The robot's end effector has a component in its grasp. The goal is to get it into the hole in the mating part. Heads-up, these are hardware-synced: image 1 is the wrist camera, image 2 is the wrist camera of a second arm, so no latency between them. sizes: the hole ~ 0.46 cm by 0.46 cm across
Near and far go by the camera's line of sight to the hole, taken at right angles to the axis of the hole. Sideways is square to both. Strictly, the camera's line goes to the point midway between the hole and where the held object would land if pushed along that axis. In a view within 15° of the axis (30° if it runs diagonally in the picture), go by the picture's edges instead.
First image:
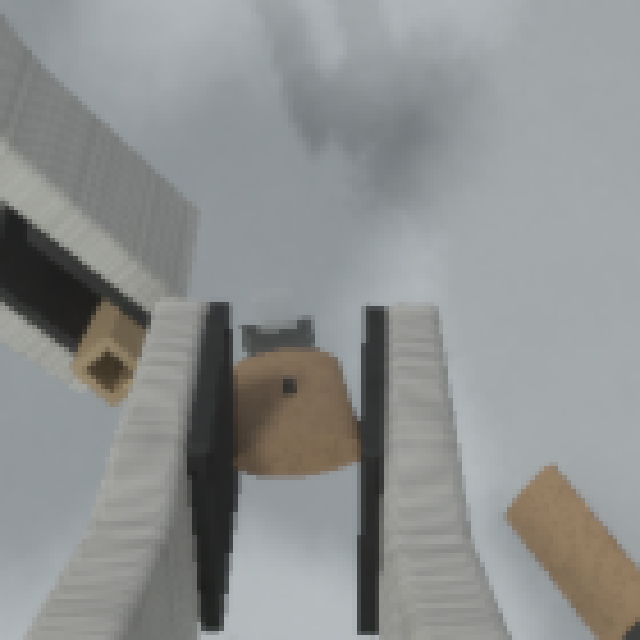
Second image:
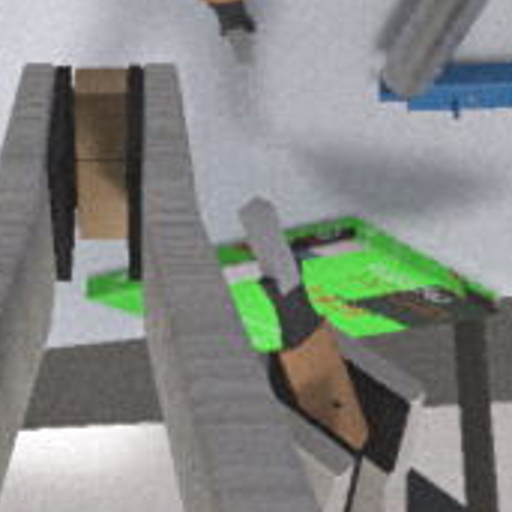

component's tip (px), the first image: x=273, y=306
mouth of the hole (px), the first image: x=110, y=372
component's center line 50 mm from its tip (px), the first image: x=298, y=445
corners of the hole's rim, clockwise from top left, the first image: x=83, y=370, x=108, y=349, x=136, y=374, x=111, y=395
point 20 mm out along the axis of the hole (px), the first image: x=66, y=471
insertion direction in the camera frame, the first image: [0.12, -0.58, 0.80]
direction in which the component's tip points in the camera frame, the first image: [-0.08, -0.32, 0.94]
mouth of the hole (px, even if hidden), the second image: x=105, y=224
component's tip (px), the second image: x=254, y=206
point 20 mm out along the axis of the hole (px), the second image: x=109, y=327
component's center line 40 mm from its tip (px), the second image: x=326, y=396
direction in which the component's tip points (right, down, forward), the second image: [-0.35, -0.82, -0.44]
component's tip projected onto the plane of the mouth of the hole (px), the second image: x=255, y=200
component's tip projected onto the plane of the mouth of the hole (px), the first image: x=274, y=301
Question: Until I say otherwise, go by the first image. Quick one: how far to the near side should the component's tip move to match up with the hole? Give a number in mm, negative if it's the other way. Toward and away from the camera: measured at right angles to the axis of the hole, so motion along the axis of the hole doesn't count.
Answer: -18
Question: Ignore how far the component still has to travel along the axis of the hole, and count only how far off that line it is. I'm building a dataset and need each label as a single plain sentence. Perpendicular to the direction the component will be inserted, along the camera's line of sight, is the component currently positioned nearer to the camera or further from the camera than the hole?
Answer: It is positioned nearer to the camera.
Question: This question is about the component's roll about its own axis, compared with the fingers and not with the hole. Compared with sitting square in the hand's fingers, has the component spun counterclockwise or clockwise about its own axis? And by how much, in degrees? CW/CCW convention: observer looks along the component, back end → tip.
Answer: Unclear from this view: probably between 13° clockwise and 19° counterclockwise. A closer look or another angle would help.
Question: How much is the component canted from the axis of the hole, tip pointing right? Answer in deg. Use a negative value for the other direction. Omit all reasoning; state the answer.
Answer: -5
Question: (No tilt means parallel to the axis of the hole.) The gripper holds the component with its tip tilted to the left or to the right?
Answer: The tip is tilted to the left.
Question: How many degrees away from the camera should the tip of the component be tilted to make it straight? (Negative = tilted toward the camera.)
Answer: -20°
